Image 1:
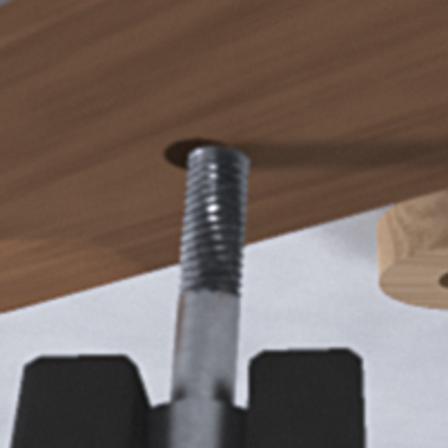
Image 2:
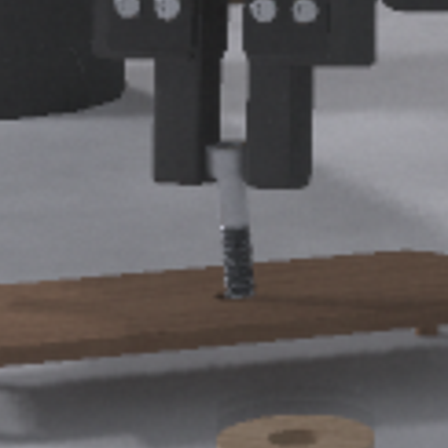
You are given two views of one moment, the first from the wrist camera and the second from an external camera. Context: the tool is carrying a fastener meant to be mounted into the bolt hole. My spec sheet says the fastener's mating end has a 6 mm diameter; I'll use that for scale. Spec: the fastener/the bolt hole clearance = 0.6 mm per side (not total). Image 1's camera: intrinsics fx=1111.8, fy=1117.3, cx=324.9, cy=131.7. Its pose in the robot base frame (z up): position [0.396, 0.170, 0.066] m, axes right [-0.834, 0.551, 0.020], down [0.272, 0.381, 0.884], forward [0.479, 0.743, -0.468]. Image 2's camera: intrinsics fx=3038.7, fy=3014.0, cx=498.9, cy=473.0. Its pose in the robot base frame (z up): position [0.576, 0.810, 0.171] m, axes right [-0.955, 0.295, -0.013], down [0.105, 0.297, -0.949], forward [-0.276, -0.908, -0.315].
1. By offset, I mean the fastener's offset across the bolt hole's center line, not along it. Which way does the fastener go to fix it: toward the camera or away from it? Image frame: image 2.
Away from the camera, 0.9 mm.

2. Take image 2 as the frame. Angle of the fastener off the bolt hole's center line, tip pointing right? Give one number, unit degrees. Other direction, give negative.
+2.0

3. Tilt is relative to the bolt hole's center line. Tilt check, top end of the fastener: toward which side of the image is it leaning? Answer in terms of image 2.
Left
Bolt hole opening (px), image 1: [200, 155]
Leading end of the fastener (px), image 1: [219, 158]
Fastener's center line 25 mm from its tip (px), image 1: [201, 417]
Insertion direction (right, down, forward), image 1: [-0.02, -0.88, 0.47]
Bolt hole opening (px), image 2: [232, 296]
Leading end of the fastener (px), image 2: [240, 295]
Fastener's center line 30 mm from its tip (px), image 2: [228, 145]
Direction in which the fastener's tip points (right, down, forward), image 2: [0.05, 0.95, 0.31]
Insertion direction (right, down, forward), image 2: [0.01, 0.95, 0.31]
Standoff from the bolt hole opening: 0.3 mm
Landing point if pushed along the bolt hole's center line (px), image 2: [240, 297]
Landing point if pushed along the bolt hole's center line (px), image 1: [219, 156]
